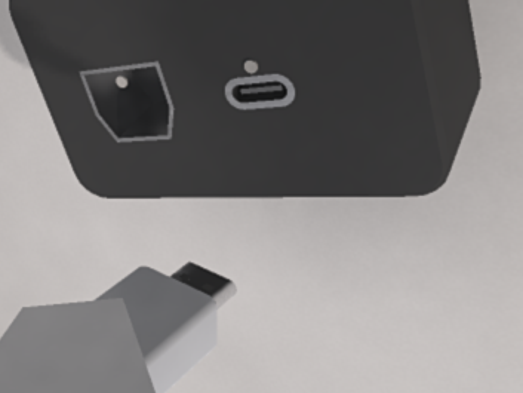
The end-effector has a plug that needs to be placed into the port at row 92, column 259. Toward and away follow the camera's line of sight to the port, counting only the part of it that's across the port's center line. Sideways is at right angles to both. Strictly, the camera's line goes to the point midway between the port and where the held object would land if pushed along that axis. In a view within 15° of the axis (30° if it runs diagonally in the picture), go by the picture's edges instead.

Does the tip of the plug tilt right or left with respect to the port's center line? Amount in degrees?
right, 13°
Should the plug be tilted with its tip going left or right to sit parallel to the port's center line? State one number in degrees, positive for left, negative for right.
13
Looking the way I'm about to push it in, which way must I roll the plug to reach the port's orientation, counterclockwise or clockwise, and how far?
Counterclockwise, 15°.
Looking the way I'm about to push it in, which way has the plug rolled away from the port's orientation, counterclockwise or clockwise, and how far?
Clockwise, 15°.
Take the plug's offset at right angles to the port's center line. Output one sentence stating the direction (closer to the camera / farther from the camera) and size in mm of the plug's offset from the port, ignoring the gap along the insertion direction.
The plug is 10.0 mm farther from the camera.
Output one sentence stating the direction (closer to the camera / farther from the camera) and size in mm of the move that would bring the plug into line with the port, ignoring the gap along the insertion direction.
Move it 10.0 mm closer to the camera.
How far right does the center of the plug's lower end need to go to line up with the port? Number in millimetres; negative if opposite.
-9.5
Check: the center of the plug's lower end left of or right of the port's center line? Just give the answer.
right
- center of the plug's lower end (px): (211, 277)
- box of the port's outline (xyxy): [231, 80, 287, 102]
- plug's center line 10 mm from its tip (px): (164, 316)
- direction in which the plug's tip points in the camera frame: [0.69, -0.39, 0.61]
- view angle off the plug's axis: 50°
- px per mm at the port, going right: 6.7
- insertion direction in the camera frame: [0.51, -0.51, 0.69]
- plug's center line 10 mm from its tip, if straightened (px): (179, 327)
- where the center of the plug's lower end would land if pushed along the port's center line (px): (280, 171)
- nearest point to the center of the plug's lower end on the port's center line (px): (182, 189)
